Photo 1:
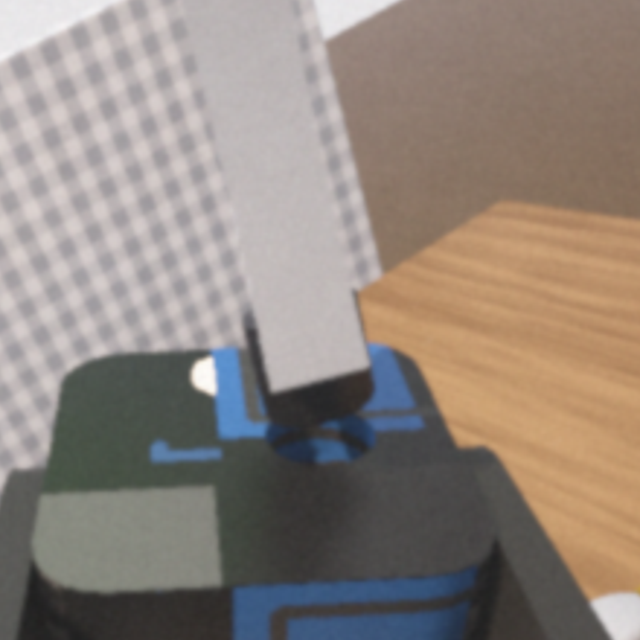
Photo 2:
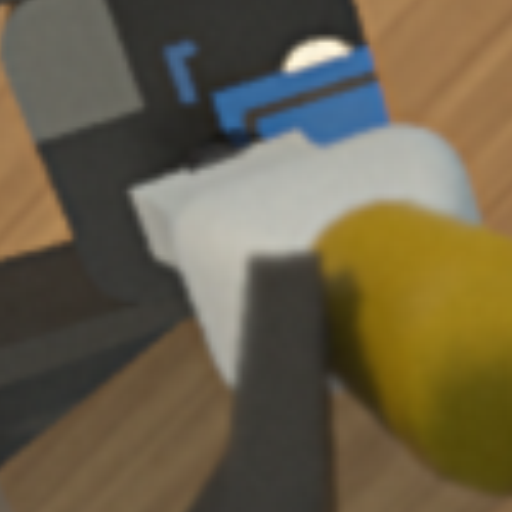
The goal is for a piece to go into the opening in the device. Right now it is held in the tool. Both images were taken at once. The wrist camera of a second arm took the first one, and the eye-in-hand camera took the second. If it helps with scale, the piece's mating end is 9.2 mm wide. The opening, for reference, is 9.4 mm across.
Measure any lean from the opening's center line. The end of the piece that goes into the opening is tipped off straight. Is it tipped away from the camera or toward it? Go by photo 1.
toward

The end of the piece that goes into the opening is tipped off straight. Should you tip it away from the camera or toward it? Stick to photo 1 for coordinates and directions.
away

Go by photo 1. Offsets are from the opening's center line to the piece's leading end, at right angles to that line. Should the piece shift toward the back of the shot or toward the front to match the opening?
Toward the back

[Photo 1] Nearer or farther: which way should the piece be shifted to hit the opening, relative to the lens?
Farther

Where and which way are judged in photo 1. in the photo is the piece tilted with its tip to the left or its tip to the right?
right

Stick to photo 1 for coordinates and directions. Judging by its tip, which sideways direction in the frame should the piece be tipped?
Left
